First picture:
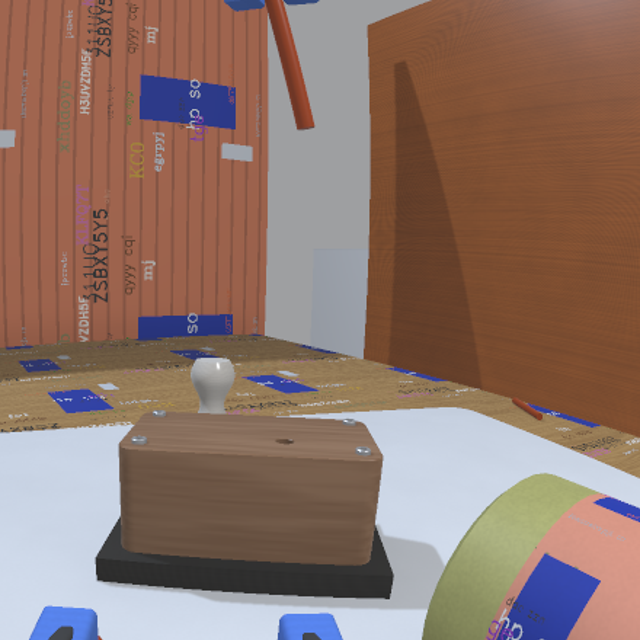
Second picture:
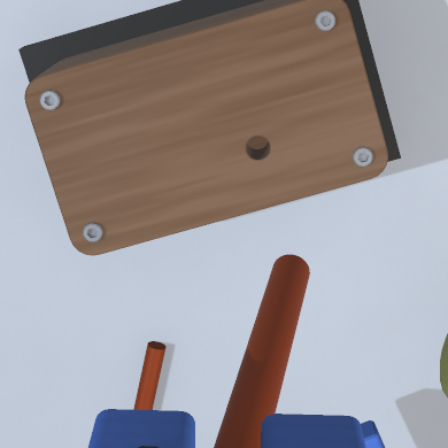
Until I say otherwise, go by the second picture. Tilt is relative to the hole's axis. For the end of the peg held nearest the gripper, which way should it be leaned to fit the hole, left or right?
right

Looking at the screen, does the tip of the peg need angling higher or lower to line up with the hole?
Lower

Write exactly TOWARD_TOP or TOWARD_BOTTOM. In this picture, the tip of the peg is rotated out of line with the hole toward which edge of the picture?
TOWARD_TOP

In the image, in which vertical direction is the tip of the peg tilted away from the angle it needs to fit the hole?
Up

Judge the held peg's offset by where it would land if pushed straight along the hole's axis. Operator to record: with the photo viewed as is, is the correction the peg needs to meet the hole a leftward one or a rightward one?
Leftward

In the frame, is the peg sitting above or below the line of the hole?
Above
